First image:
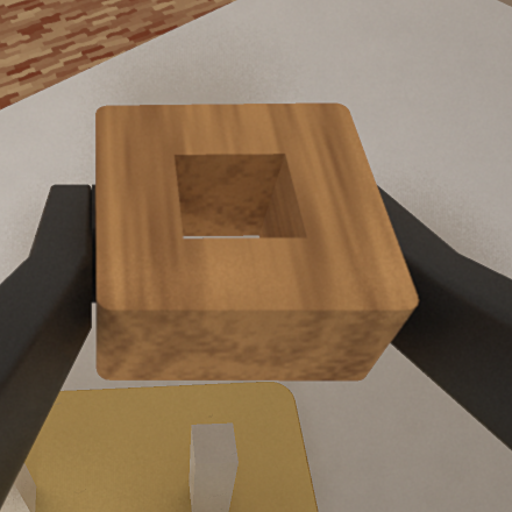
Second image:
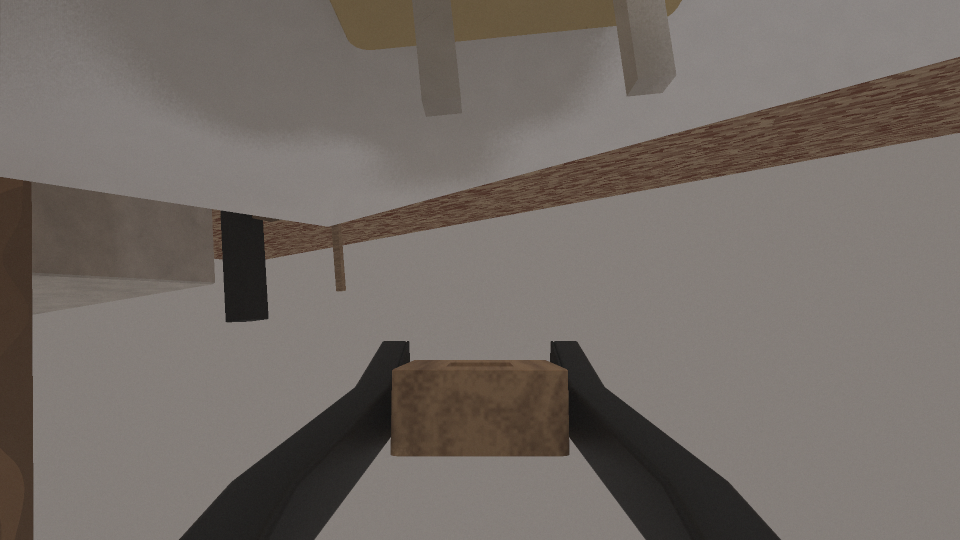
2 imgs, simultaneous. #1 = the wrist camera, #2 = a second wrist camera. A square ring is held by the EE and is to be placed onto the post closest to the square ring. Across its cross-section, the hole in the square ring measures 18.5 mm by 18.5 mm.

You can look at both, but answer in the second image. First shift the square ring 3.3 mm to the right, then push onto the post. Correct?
No. That move goes the wrong way. Swing the square ring's rear end 6° to the right, pivoting on its leading end. Move the square ring 3.3 mm to the left. Then slide it straight on.
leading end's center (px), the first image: [216, 273]
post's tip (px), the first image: [214, 443]
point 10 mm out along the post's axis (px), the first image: [216, 428]
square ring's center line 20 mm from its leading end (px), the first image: [235, 198]
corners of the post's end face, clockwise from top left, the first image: [191, 424], [232, 423], [238, 462], [195, 463]
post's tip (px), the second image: [442, 107]
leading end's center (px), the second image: [479, 364]
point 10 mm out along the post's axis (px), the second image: [445, 137]
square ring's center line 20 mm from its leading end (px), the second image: [479, 434]
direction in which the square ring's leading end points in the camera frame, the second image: [0.00, -0.99, 0.12]
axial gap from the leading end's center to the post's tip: 80.4 mm
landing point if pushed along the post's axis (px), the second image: [453, 104]
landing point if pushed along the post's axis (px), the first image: [202, 446]
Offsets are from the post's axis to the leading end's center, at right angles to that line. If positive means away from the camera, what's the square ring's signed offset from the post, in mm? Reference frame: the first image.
-1.6 mm
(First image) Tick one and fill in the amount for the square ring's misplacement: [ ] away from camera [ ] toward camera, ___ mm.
Toward camera, 1.6 mm
